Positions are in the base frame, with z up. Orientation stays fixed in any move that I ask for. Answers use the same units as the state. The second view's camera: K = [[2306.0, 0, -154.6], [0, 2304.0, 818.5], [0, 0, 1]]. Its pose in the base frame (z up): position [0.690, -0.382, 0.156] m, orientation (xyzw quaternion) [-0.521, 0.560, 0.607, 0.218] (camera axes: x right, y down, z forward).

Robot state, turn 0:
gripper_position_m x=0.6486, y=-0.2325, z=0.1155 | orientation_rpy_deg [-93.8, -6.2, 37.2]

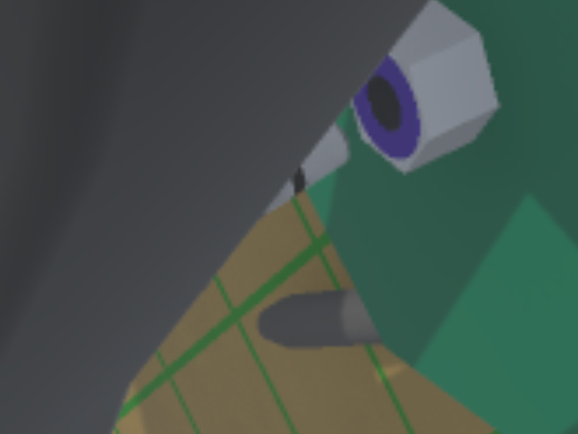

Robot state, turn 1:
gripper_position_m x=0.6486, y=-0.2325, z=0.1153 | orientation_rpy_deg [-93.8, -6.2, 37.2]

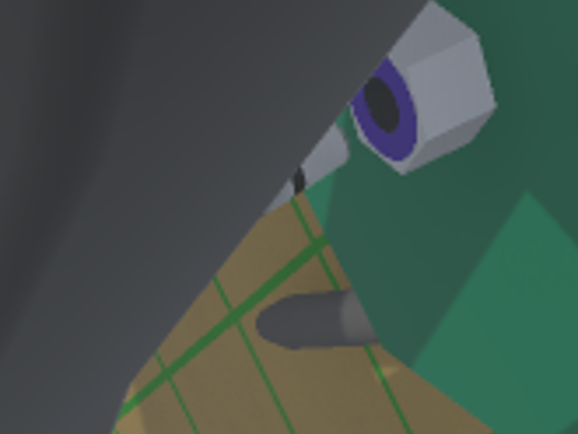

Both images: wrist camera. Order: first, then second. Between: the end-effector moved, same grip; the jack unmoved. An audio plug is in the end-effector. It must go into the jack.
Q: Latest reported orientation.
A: [-93.8, -6.2, 37.2]

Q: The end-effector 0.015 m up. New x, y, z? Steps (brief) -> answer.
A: Now at x=0.6486, y=-0.2325, z=0.1153
Move by x=0.0000, y=0.0000, z=0.0150
x: 0.6486 + 0.0000 = 0.6486
y: -0.2325 + 0.0000 = -0.2325
z: 0.1153 + 0.0150 = 0.1303
=> x=0.6486, y=-0.2325, z=0.1303

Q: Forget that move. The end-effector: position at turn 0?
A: x=0.6486, y=-0.2325, z=0.1155
